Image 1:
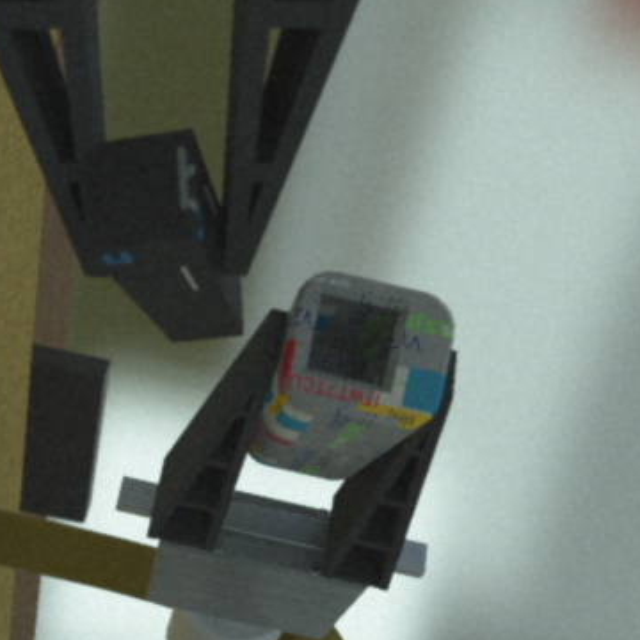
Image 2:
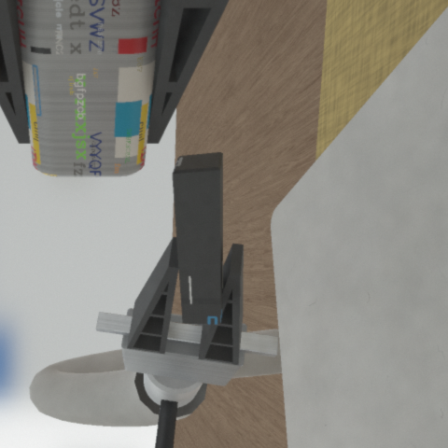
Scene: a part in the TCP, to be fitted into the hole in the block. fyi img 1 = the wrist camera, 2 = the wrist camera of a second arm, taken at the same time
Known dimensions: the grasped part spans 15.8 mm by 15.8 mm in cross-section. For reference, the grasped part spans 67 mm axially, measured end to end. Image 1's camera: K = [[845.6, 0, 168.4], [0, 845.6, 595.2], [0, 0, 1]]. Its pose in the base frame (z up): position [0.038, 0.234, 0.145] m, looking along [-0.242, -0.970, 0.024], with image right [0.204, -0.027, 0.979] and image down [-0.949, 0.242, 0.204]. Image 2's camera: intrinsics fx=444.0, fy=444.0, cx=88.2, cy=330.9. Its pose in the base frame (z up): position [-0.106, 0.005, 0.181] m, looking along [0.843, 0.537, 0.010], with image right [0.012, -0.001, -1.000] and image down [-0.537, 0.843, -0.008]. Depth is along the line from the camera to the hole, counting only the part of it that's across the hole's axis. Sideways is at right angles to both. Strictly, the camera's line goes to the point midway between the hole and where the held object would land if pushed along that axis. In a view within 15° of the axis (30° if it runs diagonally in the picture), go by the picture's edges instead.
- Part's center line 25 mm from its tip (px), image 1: (188, 272)
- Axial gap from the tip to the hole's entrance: 3 mm
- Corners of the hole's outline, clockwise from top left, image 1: (323, 289), (401, 307), (385, 384), (307, 366)
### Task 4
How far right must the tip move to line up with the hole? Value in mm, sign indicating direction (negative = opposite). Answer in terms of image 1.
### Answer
33
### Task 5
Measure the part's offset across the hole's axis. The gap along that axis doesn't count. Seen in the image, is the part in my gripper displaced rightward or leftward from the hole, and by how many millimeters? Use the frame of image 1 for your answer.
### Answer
Leftward, 33 mm
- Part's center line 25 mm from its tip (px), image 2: (200, 226)
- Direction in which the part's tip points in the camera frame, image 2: [-0.18, -0.77, -0.61]
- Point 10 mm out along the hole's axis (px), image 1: (366, 320)
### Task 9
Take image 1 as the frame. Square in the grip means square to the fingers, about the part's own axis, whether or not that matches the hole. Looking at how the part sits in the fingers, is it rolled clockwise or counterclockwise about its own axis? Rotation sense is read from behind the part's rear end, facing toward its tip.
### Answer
Counterclockwise
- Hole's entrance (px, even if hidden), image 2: (100, 152)
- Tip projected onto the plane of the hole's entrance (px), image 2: (199, 153)
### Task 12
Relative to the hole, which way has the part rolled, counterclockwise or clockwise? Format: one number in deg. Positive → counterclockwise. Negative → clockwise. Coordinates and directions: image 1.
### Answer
15.3
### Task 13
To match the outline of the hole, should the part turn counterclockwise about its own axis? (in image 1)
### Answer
No
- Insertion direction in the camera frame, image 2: [0.00, -0.65, -0.76]
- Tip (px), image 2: (197, 161)
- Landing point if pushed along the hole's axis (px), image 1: (205, 307)
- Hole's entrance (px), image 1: (354, 337)
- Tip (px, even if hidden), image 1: (206, 303)
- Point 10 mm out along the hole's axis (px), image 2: (99, 178)
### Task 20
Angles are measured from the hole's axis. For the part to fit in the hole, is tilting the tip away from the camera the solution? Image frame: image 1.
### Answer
No
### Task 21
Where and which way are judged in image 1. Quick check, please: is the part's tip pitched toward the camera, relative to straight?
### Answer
No
